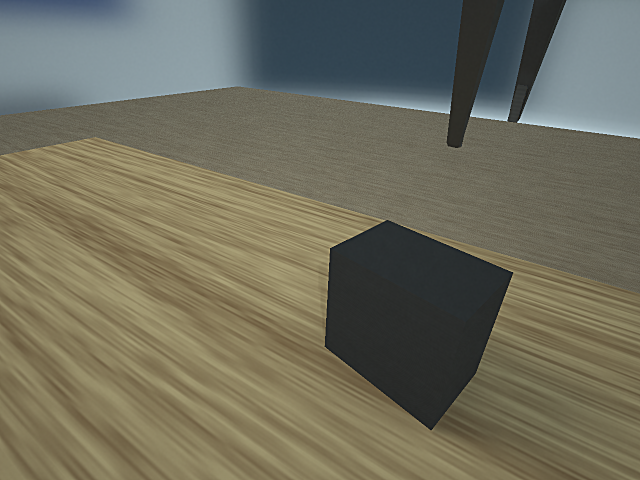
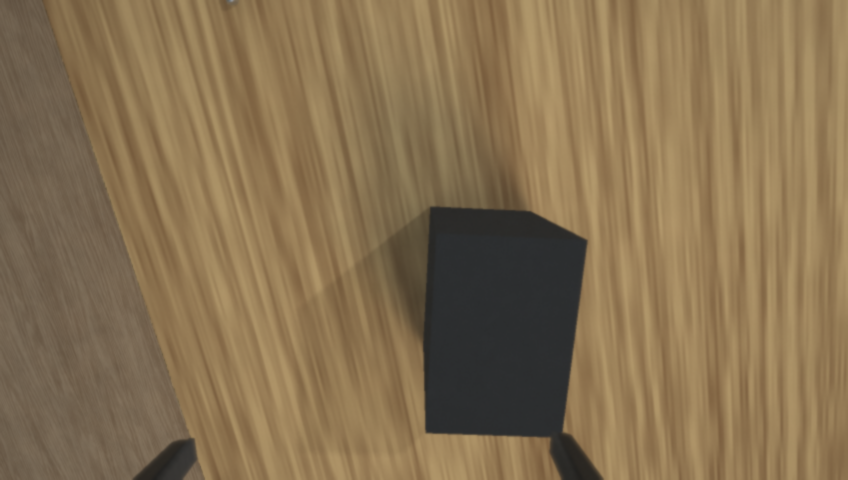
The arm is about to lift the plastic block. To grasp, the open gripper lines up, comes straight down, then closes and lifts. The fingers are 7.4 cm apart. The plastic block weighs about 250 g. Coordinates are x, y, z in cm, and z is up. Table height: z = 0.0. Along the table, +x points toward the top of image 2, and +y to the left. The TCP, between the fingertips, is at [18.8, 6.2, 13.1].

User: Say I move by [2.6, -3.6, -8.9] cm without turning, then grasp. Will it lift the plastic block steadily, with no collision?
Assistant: Yes.

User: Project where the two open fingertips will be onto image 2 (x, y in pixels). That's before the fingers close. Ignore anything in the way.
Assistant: [391, 240] and [573, 238]
